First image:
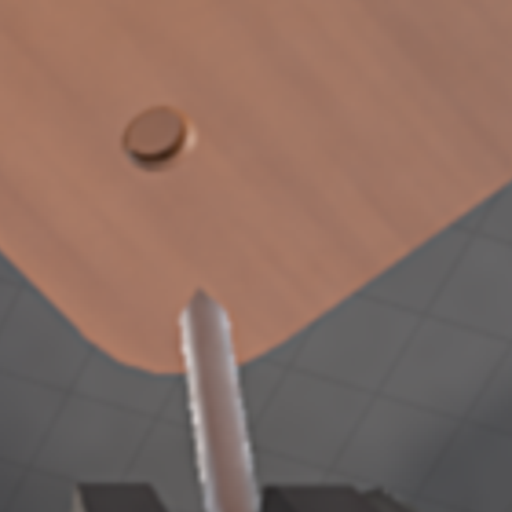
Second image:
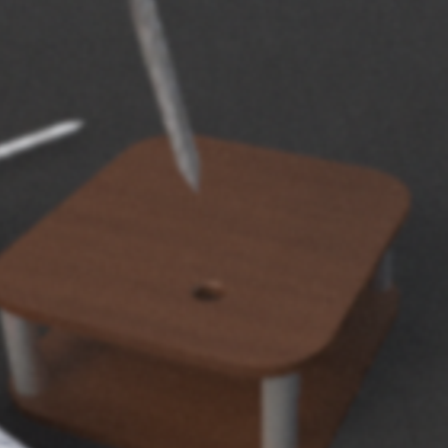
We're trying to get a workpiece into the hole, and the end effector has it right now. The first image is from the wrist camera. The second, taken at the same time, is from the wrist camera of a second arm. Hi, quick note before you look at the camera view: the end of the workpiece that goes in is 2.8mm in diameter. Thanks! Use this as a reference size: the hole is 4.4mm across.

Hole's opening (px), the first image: (159, 139)
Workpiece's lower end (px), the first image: (199, 290)
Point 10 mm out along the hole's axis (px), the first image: (199, 198)
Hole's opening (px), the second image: (208, 291)
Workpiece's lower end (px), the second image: (197, 191)
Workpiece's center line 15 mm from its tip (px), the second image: (167, 90)
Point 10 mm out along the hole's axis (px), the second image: (206, 232)
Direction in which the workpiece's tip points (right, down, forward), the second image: [0.18, 0.73, 0.65]
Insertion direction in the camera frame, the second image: [-0.02, 0.81, 0.59]
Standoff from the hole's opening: 18.4 mm
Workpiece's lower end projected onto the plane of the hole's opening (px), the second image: (202, 304)
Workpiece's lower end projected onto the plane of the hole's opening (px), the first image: (125, 173)
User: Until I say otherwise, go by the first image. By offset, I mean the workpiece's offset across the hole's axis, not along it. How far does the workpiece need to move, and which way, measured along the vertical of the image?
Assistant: 2.9 mm toward the top
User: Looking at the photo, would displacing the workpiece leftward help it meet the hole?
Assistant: No
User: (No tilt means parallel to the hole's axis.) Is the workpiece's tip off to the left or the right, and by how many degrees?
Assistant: The right, 13°
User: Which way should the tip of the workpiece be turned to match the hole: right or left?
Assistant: Left
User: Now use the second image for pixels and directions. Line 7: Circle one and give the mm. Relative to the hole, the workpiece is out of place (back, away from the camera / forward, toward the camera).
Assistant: Forward, toward the camera, 3.3 mm
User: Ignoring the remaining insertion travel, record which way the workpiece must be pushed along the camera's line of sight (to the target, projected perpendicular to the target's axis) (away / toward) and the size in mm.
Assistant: Away, 3.3 mm
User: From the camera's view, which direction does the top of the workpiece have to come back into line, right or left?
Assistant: Right
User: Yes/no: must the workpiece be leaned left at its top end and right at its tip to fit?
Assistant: no
